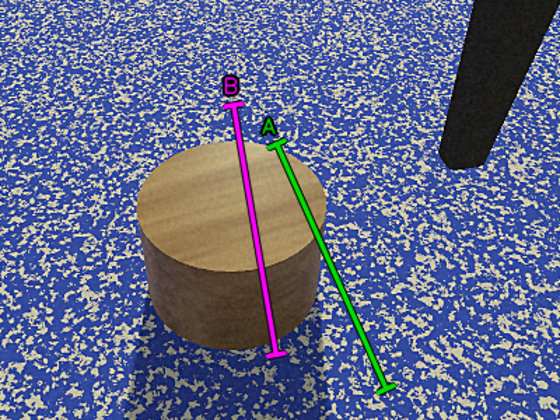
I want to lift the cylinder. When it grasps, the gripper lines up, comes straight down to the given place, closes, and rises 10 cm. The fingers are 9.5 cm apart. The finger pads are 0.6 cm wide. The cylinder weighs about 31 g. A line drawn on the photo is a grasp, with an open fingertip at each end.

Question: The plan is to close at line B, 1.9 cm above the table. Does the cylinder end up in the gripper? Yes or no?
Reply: Yes
